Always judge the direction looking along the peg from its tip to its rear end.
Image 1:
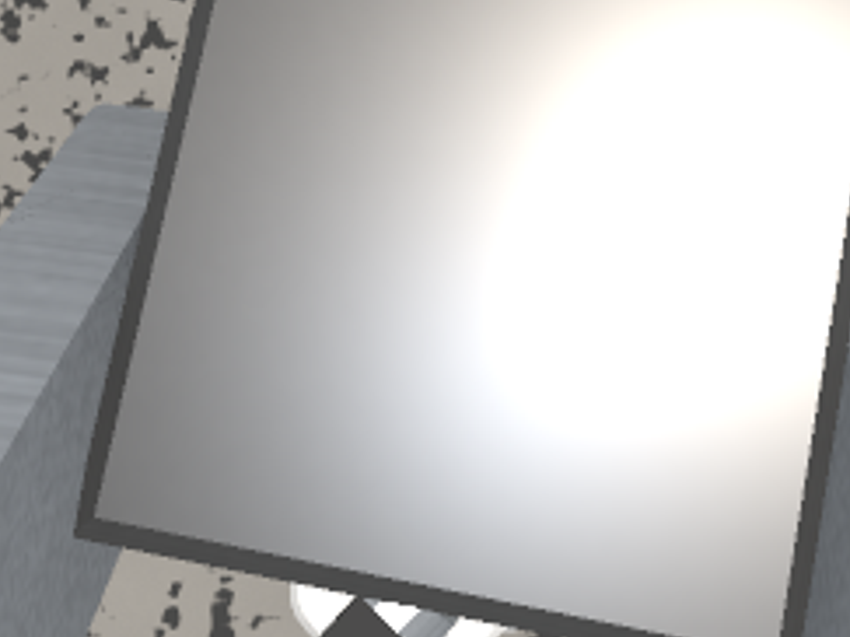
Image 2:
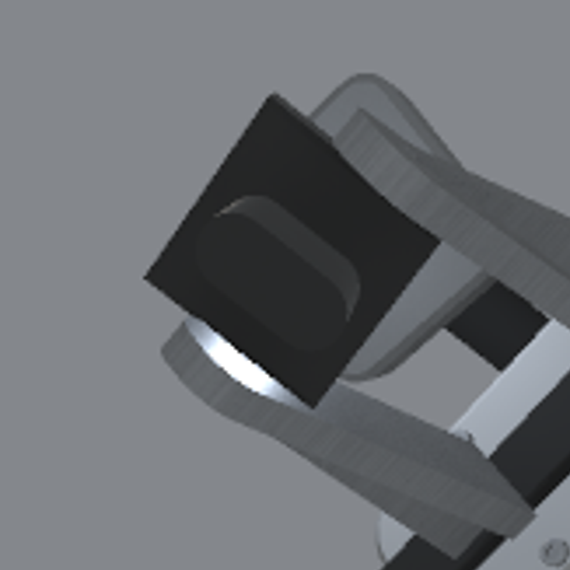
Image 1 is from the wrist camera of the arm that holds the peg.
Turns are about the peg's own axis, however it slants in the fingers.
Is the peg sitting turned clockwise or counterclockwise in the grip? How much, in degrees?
counterclockwise, 4°
